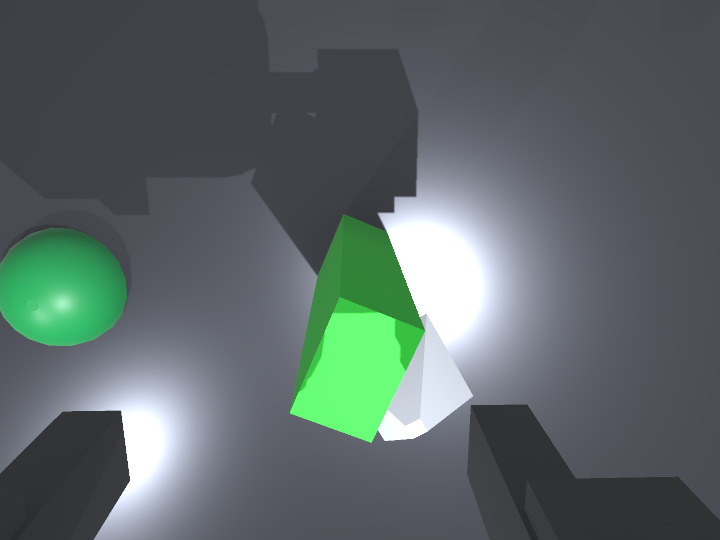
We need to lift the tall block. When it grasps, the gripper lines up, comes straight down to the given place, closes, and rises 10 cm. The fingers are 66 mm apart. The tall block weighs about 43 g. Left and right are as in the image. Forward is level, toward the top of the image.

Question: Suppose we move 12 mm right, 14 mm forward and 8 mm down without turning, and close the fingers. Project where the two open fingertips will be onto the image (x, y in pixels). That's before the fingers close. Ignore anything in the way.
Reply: (194, 360) and (519, 356)

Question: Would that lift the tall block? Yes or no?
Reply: Yes

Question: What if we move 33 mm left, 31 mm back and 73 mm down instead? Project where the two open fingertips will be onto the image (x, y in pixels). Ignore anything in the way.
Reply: (126, 402) and (320, 400)

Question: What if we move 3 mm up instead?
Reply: (122, 450) and (470, 445)

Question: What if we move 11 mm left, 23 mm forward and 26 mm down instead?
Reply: (114, 290) and (400, 288)
